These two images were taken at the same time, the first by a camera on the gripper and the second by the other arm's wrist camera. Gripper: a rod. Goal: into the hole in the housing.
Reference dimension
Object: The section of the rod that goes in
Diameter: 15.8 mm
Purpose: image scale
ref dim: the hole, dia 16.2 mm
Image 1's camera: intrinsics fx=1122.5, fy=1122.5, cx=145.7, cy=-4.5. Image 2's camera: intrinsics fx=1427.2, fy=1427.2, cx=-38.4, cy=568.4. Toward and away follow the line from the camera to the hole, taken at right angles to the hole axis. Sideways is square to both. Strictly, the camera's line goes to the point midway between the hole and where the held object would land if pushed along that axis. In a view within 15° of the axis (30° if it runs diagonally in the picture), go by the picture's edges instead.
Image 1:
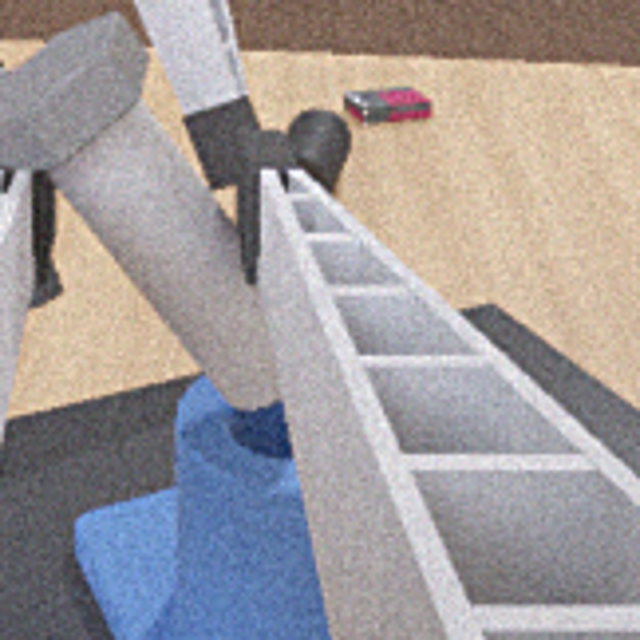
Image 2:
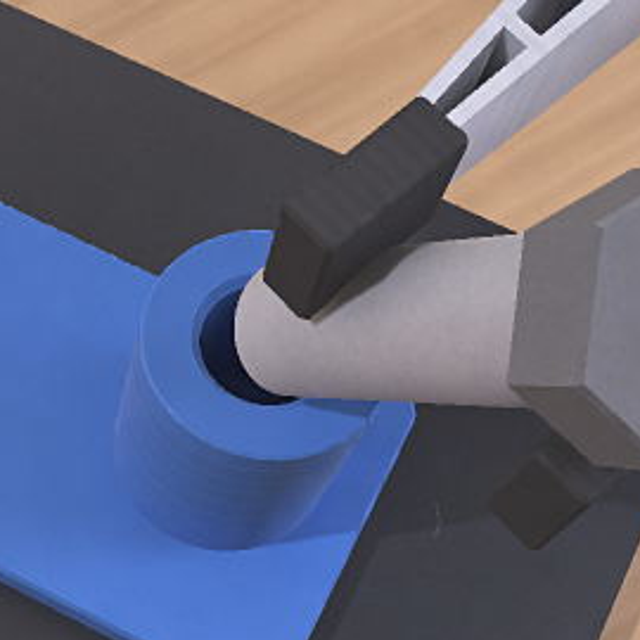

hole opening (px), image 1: (286, 417)
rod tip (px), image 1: (276, 373)
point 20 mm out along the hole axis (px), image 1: (291, 290)
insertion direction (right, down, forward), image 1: [0.00, 0.97, 0.26]
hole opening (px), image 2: (268, 340)
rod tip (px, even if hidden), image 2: (282, 326)
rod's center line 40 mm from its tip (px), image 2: (544, 320)
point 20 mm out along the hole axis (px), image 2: (305, 253)
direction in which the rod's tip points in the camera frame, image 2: [-0.39, -0.14, 0.91]
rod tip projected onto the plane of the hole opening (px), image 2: (270, 352)
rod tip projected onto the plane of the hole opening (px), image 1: (275, 414)
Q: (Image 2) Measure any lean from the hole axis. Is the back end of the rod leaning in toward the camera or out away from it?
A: toward
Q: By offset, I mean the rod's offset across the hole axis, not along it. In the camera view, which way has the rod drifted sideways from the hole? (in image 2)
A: To the right
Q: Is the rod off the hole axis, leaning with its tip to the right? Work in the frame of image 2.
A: no
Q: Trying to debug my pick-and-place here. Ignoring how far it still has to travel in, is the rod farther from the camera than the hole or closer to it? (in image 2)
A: Closer
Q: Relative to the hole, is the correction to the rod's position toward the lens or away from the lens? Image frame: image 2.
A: Away from the lens
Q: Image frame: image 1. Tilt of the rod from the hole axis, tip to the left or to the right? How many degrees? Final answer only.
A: right, 34°
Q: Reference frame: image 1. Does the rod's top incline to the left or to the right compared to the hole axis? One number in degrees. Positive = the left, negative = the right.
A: +34
